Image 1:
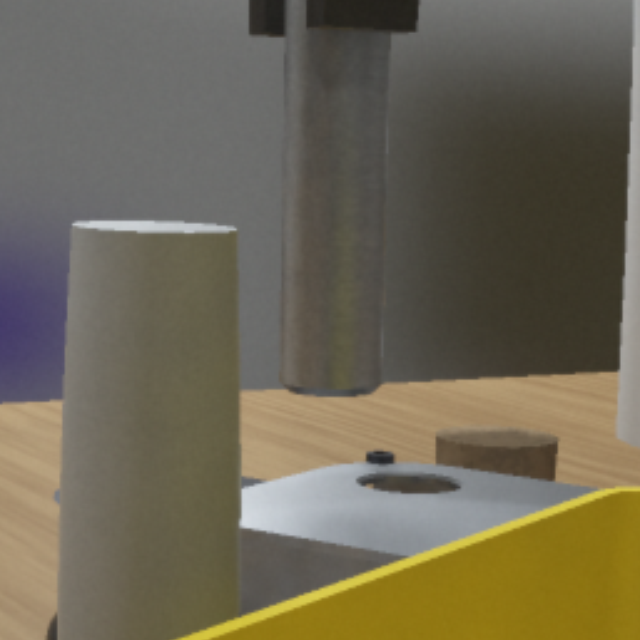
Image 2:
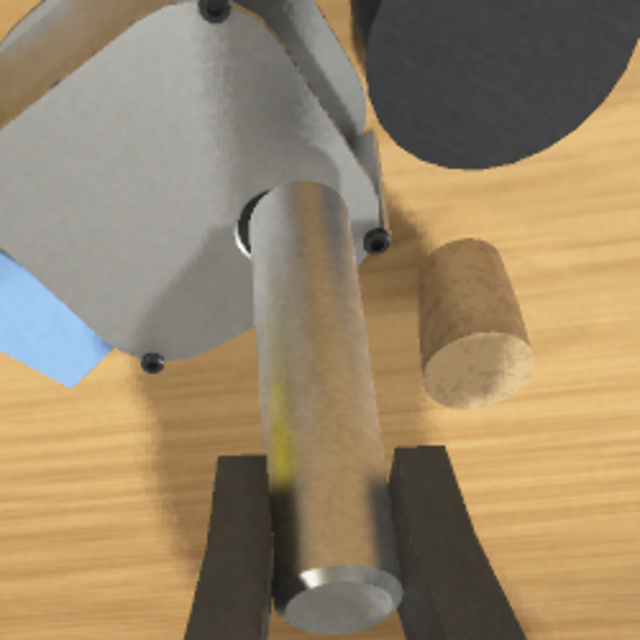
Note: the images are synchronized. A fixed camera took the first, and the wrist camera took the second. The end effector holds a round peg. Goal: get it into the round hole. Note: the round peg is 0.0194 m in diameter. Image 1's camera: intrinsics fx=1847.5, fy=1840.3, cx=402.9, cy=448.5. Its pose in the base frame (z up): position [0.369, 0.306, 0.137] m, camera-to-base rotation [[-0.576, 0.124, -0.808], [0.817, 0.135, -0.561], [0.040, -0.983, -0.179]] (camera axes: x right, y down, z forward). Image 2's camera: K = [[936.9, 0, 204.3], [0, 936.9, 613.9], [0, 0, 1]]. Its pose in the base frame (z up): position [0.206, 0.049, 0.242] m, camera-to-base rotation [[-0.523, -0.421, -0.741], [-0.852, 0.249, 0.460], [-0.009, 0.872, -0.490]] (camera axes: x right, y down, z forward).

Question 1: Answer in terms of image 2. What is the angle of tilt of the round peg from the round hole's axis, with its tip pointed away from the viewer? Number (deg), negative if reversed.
0
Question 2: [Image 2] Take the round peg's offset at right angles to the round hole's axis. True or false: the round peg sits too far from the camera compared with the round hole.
False
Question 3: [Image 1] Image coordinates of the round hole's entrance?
(410, 482)
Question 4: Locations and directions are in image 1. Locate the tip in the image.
(330, 391)
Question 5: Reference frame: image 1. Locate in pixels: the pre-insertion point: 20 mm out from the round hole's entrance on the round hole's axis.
(414, 380)
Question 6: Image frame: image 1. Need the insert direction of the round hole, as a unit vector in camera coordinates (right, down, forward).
[-0.04, 0.98, 0.18]
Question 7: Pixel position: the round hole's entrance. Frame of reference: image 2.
(282, 229)
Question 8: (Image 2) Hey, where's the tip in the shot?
(298, 219)
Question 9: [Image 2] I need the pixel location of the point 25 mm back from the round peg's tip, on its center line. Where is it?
(307, 310)
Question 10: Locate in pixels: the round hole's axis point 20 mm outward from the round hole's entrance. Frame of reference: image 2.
(285, 293)
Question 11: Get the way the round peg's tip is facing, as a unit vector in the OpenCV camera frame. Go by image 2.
[-0.02, -0.87, 0.49]
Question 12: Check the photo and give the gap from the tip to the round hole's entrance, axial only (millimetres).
18.0
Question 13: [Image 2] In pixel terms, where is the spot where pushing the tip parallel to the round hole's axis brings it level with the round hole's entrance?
(295, 160)
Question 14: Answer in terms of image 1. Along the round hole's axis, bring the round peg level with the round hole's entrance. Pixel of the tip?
(327, 484)
